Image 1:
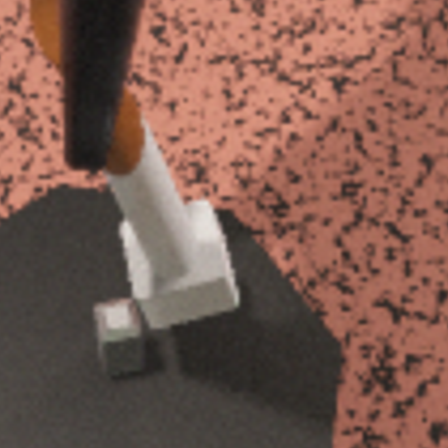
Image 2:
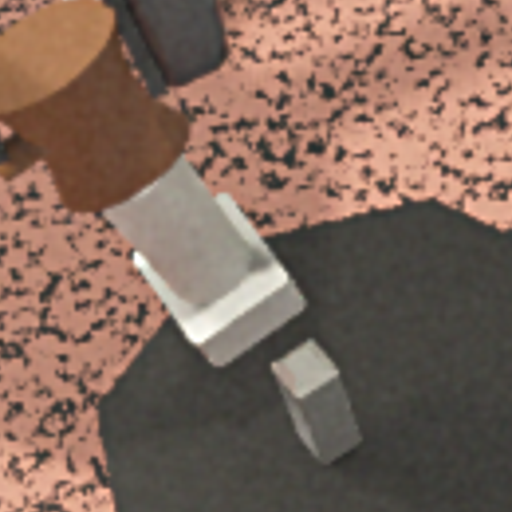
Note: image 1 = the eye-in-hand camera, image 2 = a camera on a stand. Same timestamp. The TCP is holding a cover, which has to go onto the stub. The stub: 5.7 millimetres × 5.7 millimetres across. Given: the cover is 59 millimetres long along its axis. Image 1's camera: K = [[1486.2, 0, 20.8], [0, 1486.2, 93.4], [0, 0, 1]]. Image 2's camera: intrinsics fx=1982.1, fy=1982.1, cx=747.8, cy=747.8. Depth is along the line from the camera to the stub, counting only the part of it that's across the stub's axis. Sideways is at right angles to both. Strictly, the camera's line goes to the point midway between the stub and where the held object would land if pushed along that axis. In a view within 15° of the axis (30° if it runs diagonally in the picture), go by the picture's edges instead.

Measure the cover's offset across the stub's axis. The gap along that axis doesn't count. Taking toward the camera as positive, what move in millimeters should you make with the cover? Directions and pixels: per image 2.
9.4 mm
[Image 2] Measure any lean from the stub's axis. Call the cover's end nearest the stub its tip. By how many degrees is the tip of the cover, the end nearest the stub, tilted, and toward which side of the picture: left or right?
6.6° to the right
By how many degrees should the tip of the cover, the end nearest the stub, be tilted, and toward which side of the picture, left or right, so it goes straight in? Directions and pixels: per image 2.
6.6° to the left
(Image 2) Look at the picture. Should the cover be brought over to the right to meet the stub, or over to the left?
right
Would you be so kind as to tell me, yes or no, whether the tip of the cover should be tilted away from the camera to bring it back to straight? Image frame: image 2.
No
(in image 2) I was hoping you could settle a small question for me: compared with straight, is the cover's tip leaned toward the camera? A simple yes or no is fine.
No
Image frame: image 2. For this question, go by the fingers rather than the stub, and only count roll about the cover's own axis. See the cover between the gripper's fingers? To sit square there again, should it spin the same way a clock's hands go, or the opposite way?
It should spin the same way as a clock's hands, by 9.9°.
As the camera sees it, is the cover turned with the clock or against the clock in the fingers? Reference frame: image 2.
against
